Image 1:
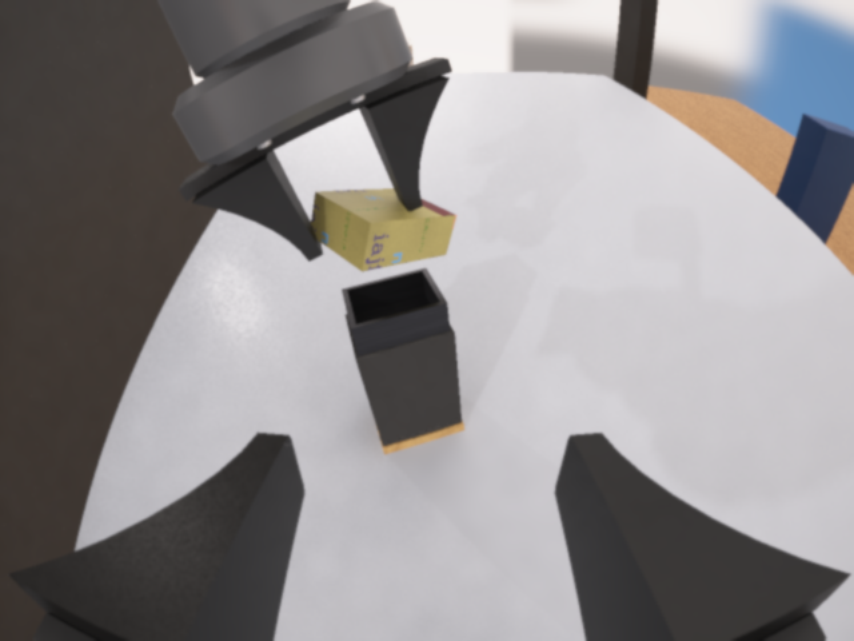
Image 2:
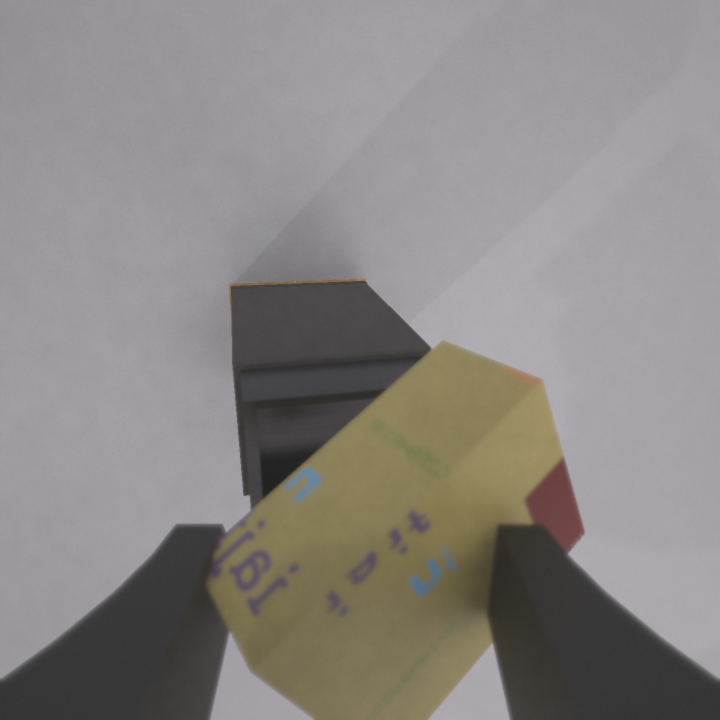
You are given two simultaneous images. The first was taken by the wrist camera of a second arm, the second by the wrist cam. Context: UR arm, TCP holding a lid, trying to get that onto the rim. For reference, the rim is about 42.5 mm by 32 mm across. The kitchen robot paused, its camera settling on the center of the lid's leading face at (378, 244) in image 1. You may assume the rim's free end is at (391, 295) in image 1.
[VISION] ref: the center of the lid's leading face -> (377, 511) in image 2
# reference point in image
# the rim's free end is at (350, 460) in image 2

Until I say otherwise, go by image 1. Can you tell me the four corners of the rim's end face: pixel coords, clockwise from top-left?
(341, 289), (426, 267), (447, 302), (350, 328)

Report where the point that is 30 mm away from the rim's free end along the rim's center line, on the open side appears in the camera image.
(380, 236)

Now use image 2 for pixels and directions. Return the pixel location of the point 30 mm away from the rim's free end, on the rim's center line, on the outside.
(390, 564)

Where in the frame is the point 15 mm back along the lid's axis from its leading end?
(438, 566)

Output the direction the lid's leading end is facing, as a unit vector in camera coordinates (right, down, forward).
[-0.56, -0.30, 0.78]

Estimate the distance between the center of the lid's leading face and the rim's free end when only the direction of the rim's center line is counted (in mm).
23.5 mm

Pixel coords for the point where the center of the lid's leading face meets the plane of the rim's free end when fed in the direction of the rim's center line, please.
(347, 438)

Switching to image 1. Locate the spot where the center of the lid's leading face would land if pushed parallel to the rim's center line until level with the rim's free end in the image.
(387, 289)

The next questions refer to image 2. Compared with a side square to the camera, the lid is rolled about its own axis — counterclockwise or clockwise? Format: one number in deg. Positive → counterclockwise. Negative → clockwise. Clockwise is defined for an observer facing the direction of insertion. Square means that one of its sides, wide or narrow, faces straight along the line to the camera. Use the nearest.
-9.1

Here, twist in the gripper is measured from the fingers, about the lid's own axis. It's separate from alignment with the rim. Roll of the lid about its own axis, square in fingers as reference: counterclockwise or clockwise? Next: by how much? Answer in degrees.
Counterclockwise, 28.5 degrees

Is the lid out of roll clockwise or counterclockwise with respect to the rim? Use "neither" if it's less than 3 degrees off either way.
Counterclockwise

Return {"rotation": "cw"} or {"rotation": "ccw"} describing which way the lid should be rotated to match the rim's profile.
{"rotation": "cw"}

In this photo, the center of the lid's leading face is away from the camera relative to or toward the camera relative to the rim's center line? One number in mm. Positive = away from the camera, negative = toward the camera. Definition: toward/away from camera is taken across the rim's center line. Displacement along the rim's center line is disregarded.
-5.3

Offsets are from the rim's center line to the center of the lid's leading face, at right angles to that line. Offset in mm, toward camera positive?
5.3 mm

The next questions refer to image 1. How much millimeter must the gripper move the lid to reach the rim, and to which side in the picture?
1.2 mm to the right

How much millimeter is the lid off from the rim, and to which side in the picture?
1.2 mm to the left

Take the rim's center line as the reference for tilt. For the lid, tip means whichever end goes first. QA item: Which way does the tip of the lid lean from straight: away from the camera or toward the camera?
The tip leans 4.2° toward the camera.
